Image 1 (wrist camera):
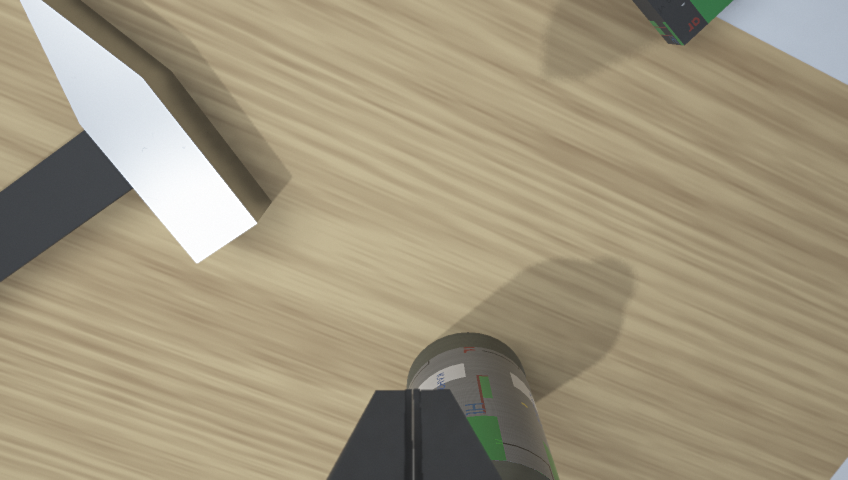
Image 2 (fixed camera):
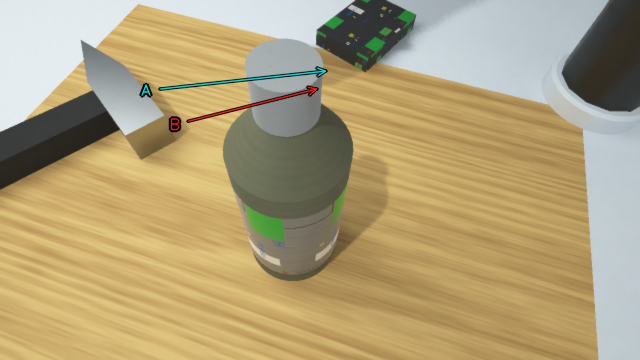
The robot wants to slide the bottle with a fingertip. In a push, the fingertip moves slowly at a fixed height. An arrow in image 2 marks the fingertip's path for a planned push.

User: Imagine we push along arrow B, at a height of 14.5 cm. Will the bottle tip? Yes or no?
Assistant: Yes
